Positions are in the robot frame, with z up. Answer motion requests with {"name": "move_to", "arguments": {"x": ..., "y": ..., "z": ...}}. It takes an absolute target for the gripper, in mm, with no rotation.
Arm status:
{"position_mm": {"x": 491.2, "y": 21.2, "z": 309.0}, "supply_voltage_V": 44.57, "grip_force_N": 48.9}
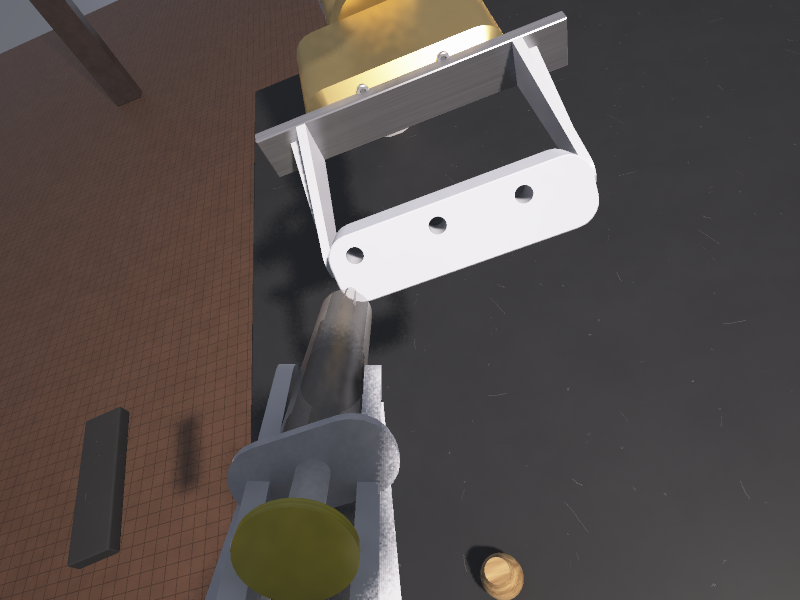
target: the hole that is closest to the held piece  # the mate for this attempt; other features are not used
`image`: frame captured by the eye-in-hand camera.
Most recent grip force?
48.9 N
